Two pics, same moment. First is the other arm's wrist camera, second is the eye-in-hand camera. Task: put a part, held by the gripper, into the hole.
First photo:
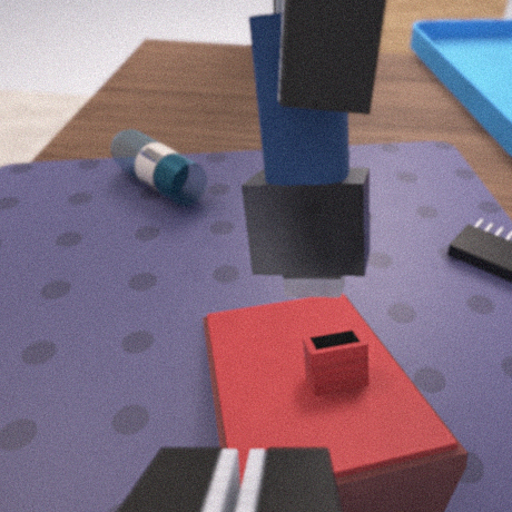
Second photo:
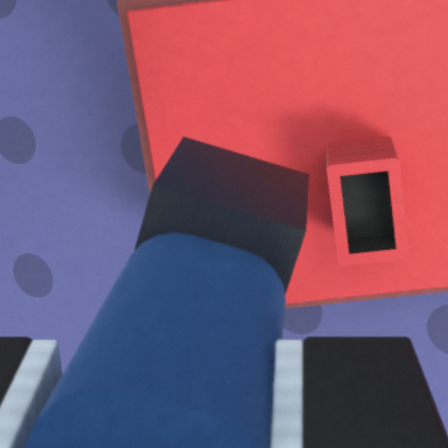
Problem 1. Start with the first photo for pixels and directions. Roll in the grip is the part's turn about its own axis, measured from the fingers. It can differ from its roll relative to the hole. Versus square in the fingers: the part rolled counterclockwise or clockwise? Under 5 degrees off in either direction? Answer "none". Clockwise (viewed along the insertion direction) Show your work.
Across its tip, its midline runs from (289, 290) to (342, 291)
Square in the fingers, that would run from (289, 293) to (341, 288)
So it's rolled about 17° clockwise
Final answer: clockwise
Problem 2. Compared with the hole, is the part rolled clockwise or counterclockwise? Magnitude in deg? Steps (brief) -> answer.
Across its tip, its midline runs from (289, 290) to (342, 291)
Matched to the hole, that would run from (289, 294) to (341, 286)
So it's rolled about 24° clockwise
Final answer: clockwise, 24 degrees
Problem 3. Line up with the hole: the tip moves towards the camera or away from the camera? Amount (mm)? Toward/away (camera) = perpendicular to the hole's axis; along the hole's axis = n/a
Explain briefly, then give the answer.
The first photo: tip at (315, 290), hole at (334, 339)
The second photo: tip at (225, 226), hole at (368, 213)
Let g be the gap along the axis, d the offset away from the first photo's camera, and s the offset to the right in the first photo
s ≈ -4.1 mm
In the first photo it looks 10.9 mm out along the axis: 0.87 g + 0.5 d + 0.01 s = 10.9
In the second photo it looks -17.6 mm across the axis (right is positive): 0.96 d - 0.29 s = -17.6
Solving: g = 23.8 mm, d = -19.6 mm
Final answer: away, 19.6 mm
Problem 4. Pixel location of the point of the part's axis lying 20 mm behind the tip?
(309, 199)
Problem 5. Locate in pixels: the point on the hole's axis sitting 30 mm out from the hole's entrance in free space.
(330, 234)
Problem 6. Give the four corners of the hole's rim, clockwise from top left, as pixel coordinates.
(309, 337), (352, 329), (360, 341), (316, 350)
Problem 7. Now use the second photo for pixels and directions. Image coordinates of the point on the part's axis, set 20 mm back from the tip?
(203, 296)
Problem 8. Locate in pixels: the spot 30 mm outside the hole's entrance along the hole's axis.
(381, 298)
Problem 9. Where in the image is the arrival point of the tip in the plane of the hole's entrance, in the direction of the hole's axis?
(242, 171)
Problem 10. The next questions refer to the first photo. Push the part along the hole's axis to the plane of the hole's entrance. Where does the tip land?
(321, 380)
